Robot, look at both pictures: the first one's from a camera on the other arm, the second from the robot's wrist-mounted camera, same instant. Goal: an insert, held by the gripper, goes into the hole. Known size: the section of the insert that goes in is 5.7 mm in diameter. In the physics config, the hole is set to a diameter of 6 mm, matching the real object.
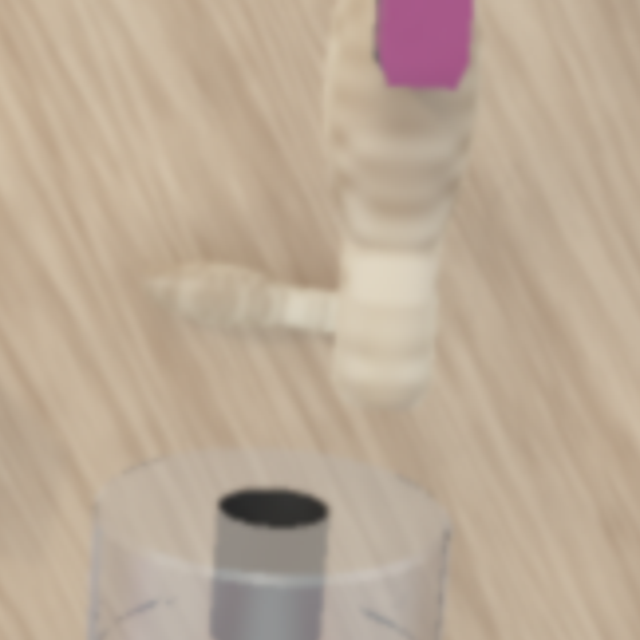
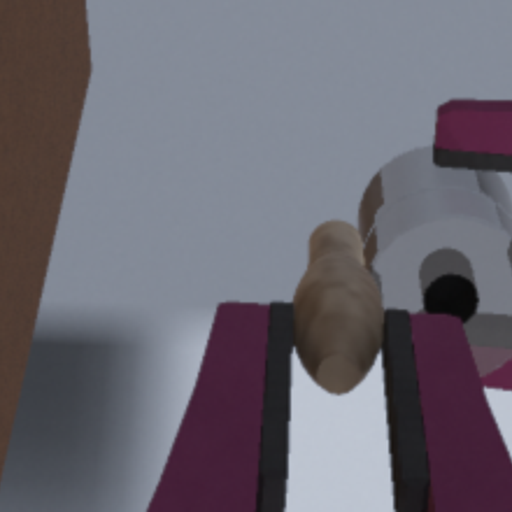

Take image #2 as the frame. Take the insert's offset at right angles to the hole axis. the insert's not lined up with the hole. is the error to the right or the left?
to the left
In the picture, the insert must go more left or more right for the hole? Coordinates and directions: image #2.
More right
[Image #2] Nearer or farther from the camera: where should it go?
farther
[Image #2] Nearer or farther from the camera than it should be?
nearer
